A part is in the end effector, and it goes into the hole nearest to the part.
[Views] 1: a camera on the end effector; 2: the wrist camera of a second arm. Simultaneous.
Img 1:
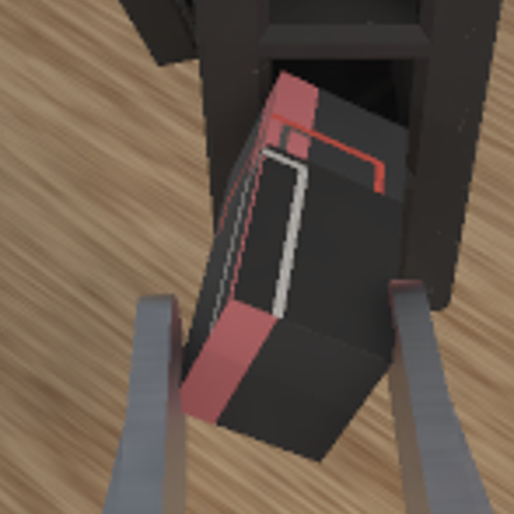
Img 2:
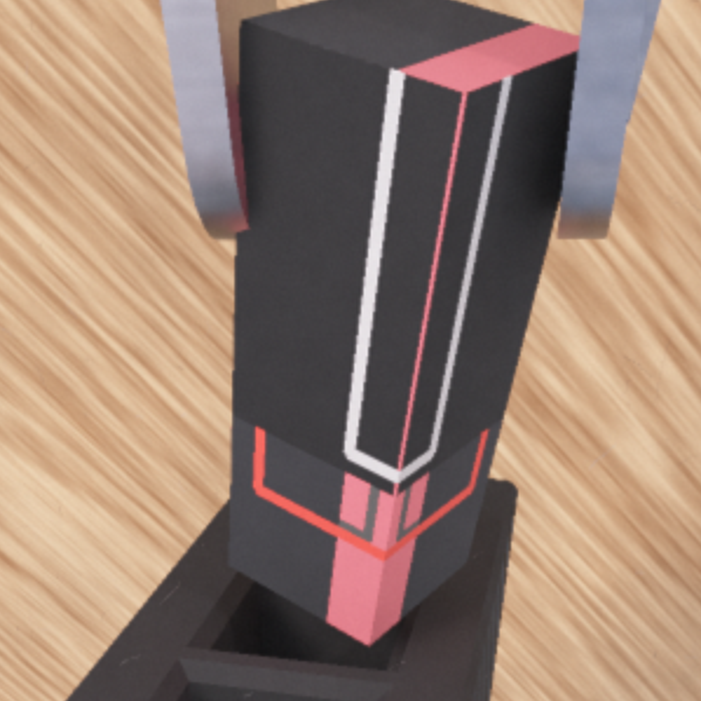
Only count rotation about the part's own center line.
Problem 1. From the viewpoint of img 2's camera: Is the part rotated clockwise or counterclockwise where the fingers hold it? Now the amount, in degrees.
Clockwise, 26 deg
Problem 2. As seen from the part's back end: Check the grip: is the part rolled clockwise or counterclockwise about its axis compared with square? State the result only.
Clockwise
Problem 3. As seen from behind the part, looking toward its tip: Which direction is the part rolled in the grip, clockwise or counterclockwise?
Clockwise
